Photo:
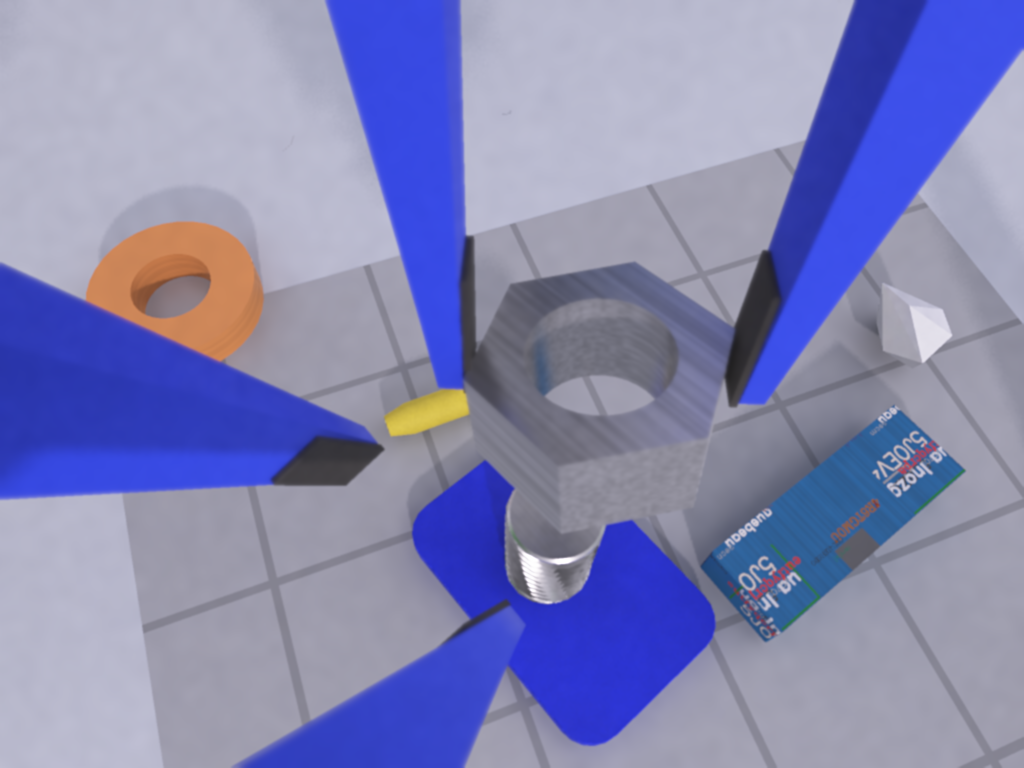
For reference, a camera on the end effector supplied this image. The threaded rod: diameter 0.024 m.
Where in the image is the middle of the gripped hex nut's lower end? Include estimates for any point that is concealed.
(598, 428)
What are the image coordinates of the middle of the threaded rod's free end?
(556, 513)
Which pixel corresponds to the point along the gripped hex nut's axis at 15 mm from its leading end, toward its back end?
(599, 375)
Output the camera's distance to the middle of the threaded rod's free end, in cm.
18.6 cm
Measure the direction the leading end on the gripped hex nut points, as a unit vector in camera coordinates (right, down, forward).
[0.07, 0.63, 0.78]
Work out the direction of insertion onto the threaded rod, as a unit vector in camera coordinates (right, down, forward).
[-0.02, 0.48, 0.88]
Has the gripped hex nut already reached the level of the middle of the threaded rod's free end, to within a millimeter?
No
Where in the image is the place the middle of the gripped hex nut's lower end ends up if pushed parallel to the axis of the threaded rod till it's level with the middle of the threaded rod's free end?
(575, 515)
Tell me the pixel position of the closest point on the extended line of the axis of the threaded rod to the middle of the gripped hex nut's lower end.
(573, 425)
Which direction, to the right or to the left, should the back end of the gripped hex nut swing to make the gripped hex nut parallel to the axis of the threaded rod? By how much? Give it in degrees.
7 degrees right
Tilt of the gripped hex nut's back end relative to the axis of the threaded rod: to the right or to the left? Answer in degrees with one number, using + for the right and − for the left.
-7
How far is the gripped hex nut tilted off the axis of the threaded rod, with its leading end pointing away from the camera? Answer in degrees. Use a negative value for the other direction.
-9
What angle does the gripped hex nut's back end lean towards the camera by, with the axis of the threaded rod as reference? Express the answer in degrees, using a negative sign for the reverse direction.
-9
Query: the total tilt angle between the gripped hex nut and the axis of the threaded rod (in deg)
12
